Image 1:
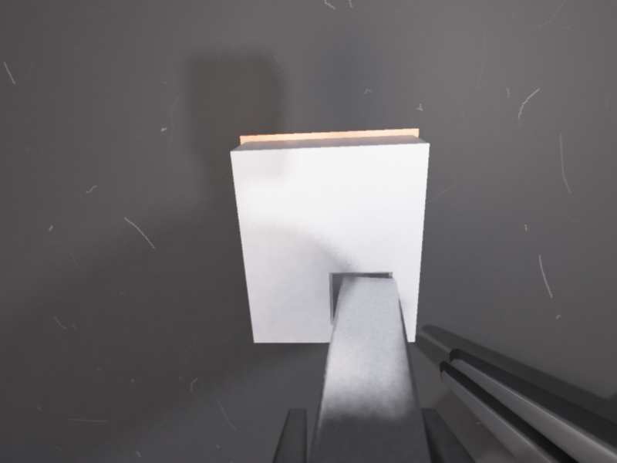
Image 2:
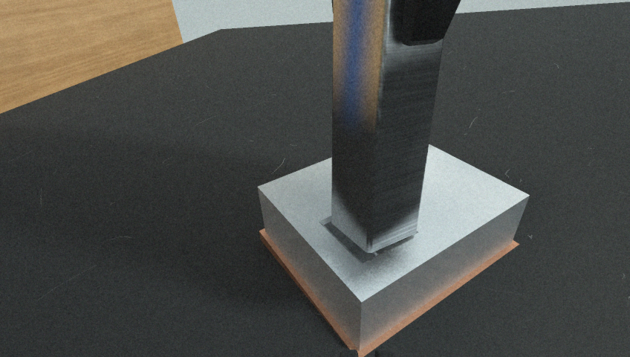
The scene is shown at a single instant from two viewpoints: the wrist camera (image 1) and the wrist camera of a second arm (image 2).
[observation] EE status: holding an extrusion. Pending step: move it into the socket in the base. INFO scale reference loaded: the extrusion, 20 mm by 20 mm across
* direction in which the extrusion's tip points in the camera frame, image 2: [0.01, 0.89, 0.45]
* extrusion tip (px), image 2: (372, 226)
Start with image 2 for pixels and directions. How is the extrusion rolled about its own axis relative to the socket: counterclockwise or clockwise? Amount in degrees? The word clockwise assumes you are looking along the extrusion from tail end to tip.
clockwise, 1 deg
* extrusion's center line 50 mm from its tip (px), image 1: (368, 397)
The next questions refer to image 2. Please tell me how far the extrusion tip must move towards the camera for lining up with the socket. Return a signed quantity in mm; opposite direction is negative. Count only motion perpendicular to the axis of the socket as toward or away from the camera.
-2
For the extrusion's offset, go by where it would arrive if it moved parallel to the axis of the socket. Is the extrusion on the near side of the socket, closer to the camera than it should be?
Yes
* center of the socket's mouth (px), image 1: (360, 299)
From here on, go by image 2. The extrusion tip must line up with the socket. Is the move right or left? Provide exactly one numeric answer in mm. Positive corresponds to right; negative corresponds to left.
-2
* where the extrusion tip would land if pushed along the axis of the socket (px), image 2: (372, 231)
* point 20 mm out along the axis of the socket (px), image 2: (369, 177)
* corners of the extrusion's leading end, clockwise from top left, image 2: (329, 221), (376, 204), (418, 232), (368, 254)
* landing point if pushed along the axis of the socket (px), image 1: (367, 299)
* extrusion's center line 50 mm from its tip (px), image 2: (384, 63)
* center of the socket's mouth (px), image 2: (367, 226)
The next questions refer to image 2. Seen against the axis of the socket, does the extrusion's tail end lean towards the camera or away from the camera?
away
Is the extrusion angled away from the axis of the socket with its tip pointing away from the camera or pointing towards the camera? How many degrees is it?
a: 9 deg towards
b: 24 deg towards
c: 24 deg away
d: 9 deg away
a
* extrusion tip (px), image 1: (368, 302)
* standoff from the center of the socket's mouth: 2 mm
